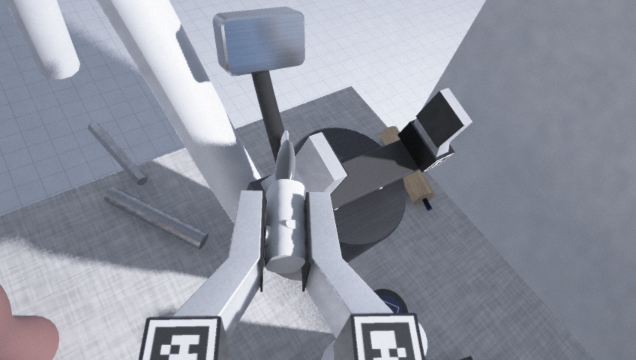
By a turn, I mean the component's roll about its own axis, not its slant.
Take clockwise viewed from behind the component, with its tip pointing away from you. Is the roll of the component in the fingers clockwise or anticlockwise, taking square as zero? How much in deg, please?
15° clockwise
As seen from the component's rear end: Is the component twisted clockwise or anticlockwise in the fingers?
Clockwise
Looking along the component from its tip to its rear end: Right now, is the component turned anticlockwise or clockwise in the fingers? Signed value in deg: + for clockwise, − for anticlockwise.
-15
